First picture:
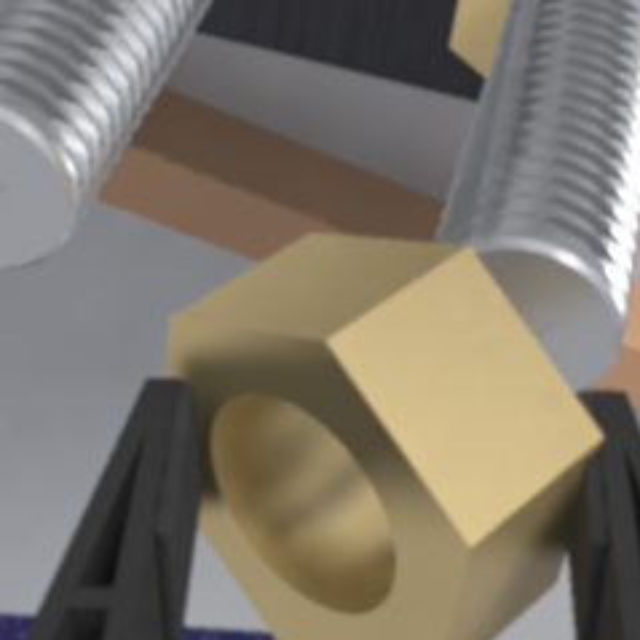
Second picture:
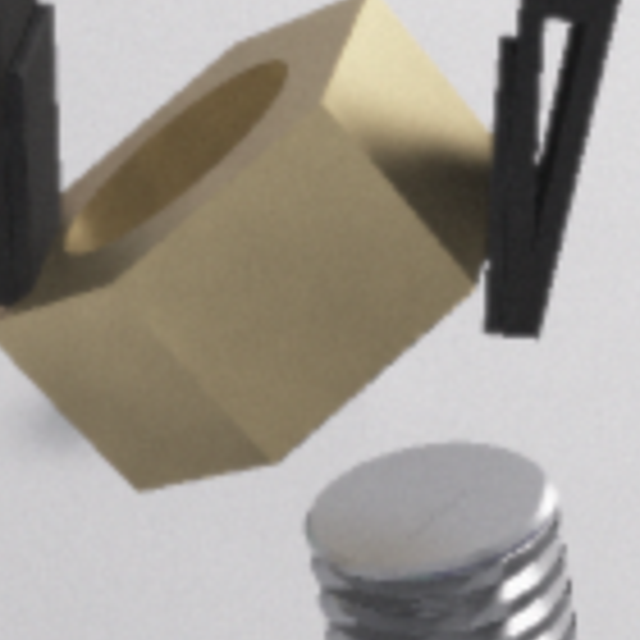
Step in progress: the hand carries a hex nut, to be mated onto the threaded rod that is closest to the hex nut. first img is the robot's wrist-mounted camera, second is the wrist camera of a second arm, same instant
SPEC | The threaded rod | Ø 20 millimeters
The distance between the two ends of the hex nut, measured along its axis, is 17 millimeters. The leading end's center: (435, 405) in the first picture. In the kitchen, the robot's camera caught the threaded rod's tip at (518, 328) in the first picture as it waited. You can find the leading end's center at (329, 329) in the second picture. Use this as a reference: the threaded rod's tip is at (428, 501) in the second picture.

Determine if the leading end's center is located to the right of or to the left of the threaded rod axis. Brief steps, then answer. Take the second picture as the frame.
Leading end at (329, 329), threaded rod at (428, 501)
Gap along the axis ≈ 14.4 mm
Pushed straight on, it lands at (361, 497)
Its miss has a component of 65.4 px to the left
Scale that way ≈ 13.21 px/mm
Offset = 65.4 / 13.21 = 5.0 mm
So: Left

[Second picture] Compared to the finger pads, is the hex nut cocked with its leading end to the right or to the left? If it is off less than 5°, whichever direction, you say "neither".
Right

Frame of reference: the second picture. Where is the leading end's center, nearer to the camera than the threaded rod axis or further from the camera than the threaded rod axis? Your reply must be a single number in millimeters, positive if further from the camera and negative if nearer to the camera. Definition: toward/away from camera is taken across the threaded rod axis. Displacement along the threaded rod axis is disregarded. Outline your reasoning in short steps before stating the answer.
The second picture: leading end at (329, 329), threaded rod at (428, 501)
The first picture: leading end at (435, 405), threaded rod at (518, 328)
Let g be the gap along the axis, d the offset away from the second picture's camera, and s the offset to the right in the second picture
s ≈ -5.0 mm
In the second picture it looks 13.7 mm out along the axis: 0.87 g + 0.49 d + 0.01 s = 13.7
In the first picture it looks 8.1 mm out along the axis: 0.63 g - 0.75 d - 0.2 s = 8.1
Solving: g = 14.3 mm, d = 2.6 mm
So: +2.6

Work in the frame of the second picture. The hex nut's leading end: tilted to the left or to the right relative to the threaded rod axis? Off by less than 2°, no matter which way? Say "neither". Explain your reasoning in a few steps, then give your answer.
Leading end at (329, 329)
10 mm back along its center line: (240, 228)
If it were straight, that would be at (305, 206)
The difference has a component of 68.1 px to the left
At about 14.0 px/mm, that's 68.1 / 14.0 = 4.9 mm
Its tail end leans asin(4.9 / 10) = 29° that way, so its leading end points to the right
So: Right
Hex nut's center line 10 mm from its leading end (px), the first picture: (358, 462)
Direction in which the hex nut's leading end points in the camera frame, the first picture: [0.66, -0.44, 0.61]
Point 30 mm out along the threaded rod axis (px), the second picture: (363, 135)
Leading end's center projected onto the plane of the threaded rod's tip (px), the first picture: (463, 306)
